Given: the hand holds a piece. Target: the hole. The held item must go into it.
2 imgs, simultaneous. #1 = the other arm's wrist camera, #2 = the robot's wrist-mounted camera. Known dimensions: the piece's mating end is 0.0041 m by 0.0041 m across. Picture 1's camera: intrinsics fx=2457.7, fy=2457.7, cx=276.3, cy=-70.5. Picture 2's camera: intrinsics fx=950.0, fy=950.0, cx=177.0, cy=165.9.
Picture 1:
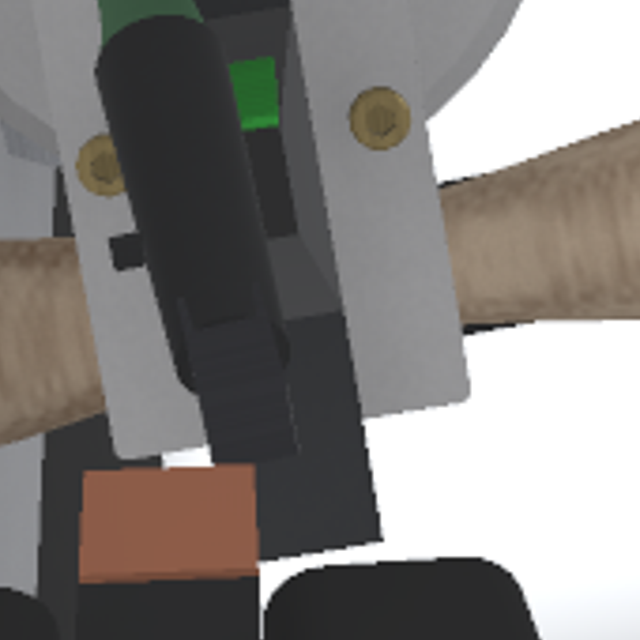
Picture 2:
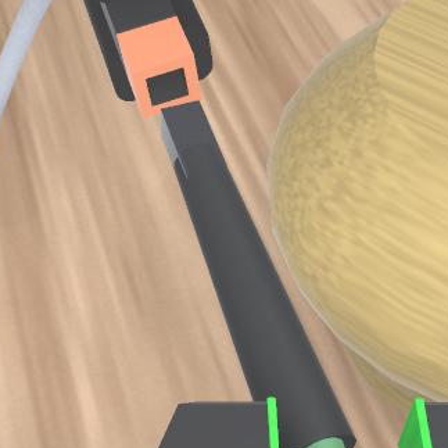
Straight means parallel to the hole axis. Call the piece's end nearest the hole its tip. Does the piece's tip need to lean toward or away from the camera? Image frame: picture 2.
It needs to lean away from the camera.
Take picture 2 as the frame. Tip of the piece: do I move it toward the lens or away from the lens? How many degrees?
Away from the lens, 7°
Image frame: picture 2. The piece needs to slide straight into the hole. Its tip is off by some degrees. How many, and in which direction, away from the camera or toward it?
7 degrees, toward the camera.
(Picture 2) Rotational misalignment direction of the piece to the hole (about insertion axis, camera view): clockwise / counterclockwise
clockwise
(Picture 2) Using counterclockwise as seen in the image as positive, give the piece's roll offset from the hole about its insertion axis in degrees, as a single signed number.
-8
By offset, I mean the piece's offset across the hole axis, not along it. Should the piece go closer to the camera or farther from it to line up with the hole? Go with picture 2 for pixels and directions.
Farther
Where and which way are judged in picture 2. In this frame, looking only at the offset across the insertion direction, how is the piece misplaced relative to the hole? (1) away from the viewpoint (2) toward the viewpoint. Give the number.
2
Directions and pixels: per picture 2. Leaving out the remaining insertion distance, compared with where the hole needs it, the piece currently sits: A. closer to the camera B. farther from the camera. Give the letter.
A
